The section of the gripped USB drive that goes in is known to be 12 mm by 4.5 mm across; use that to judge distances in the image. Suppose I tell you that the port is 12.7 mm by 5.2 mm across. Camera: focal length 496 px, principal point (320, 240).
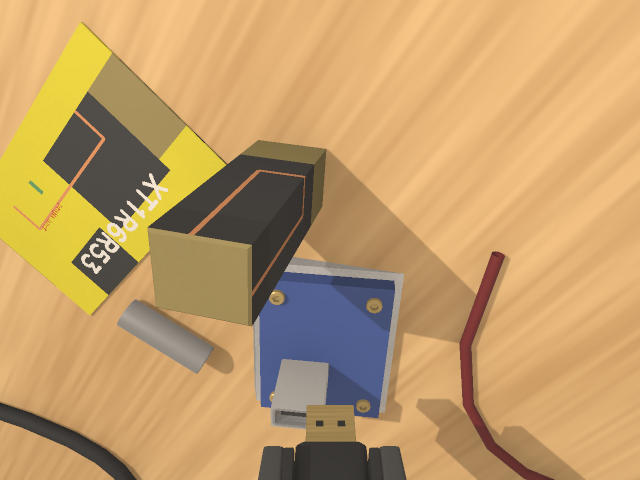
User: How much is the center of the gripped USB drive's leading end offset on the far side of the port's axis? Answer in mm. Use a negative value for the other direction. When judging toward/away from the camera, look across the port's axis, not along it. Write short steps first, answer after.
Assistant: Tip at (330, 409), port at (297, 419)
Gap along the axis ≈ 8.0 mm
Pushed straight in, it lands at (332, 387)
Its miss has a component of 36.0 px closer to the camera
Scale that way ≈ 2.65 px/mm
Offset = 36.0 / 2.65 = 13.6 mm
Answer: -13.6
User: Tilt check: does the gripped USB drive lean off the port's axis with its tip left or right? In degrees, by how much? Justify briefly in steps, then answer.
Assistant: Tip at (330, 409)
10 mm back along its center line: (330, 444)
If it were straight, that would be at (327, 441)
The difference has a component of 4.0 px right
At about 4.18 px/mm, that's 4.0 / 4.18 = 1.0 mm
Its back end leans asin(1.0 / 10) = 6° that way, so its tip points left
Answer: left, 6°
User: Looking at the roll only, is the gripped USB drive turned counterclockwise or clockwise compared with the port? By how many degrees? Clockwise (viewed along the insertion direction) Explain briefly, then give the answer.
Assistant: Across its tip, its midline runs from (306, 409) to (353, 409)
Matched to the port, that would run from (306, 409) to (353, 410)
So it's rolled about 2° counterclockwise
Answer: counterclockwise, 2°
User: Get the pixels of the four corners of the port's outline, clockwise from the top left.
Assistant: (274, 410), (319, 414), (318, 427), (274, 423)
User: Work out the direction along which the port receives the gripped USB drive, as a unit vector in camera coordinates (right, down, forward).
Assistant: [0.09, -0.45, 0.89]
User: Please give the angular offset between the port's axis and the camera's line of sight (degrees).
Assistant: 47°
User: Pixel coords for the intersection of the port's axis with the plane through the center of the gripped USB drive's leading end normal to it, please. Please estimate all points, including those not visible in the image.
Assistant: (293, 442)
